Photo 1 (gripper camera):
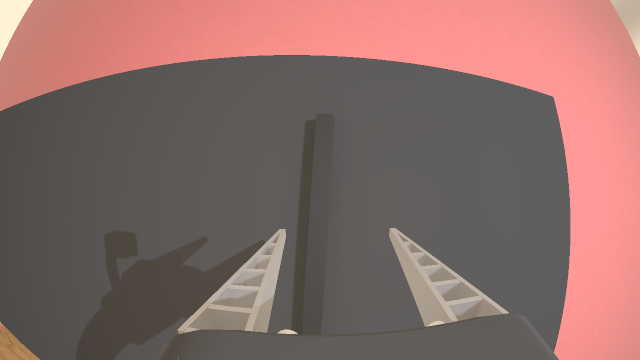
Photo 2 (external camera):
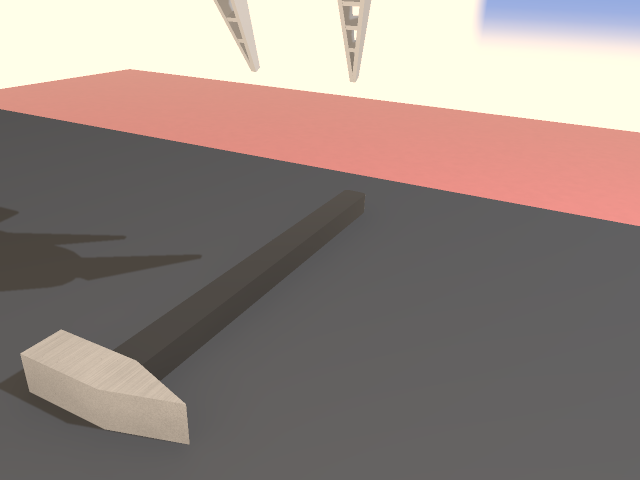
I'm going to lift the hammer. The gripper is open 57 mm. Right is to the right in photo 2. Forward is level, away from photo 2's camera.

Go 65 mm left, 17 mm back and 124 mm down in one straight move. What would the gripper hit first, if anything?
The hammer
